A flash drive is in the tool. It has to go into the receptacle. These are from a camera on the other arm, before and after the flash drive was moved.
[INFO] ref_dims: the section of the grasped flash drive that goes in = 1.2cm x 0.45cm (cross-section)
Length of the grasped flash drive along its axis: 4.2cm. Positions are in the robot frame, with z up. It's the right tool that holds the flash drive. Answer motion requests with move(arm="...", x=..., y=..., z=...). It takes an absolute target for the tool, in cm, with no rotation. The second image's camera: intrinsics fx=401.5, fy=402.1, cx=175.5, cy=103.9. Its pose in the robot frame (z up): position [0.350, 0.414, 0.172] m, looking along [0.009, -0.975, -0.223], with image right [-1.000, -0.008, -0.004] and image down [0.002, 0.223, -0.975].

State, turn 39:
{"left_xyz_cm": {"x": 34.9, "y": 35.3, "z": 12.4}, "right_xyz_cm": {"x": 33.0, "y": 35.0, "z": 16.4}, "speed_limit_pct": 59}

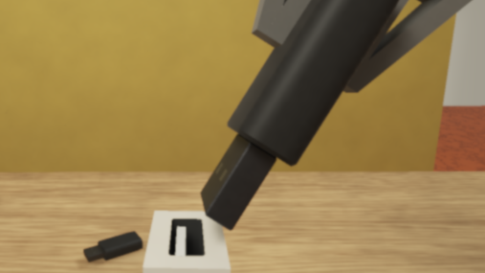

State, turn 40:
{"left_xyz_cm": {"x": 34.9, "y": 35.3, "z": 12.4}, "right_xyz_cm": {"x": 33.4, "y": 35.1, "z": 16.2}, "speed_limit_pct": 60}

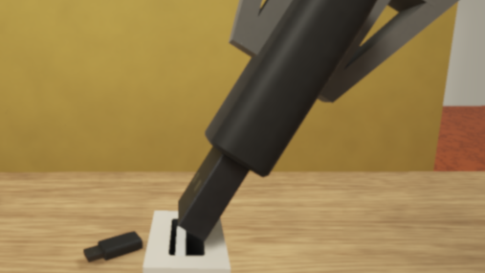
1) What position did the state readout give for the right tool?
{"x": 33.4, "y": 35.1, "z": 16.2}
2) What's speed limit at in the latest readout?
60%
